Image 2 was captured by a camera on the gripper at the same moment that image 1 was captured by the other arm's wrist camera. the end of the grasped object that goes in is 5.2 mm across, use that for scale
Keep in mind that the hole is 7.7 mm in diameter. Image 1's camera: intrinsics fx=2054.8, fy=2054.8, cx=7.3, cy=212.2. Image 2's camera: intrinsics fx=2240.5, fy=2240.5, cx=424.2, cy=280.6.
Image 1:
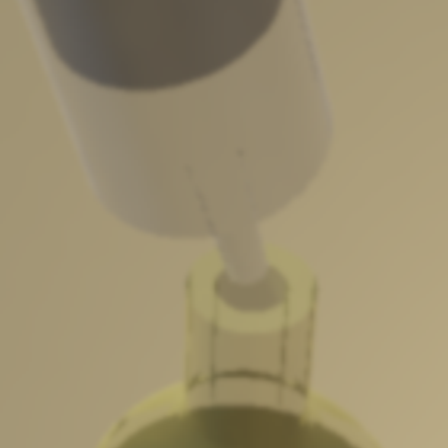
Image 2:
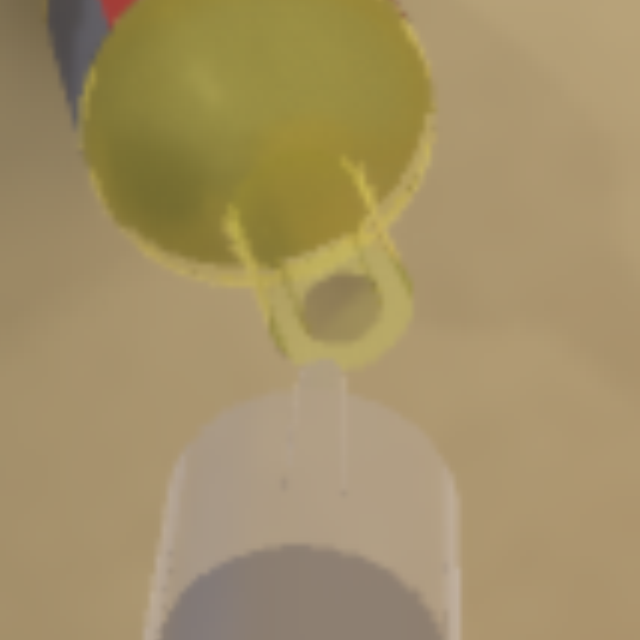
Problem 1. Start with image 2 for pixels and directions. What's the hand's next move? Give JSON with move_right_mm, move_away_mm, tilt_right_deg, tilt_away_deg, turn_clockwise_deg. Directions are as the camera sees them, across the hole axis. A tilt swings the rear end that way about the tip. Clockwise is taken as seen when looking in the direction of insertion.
{"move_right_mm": 4.0, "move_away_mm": -1.4, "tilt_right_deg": 13, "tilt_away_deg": 7, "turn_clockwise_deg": 0}
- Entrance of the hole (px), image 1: [251, 286]
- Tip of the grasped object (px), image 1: [247, 267]
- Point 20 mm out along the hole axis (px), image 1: [258, 140]
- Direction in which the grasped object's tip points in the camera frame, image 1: [0.27, 0.62, 0.74]
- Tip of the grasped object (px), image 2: [322, 378]
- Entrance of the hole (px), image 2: [341, 309]
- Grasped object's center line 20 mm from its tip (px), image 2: [312, 510]
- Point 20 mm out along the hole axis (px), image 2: [396, 435]
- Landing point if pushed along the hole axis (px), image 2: [305, 337]
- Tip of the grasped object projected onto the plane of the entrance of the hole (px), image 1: [245, 314]

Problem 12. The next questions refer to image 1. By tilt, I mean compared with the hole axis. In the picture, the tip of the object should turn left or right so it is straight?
left
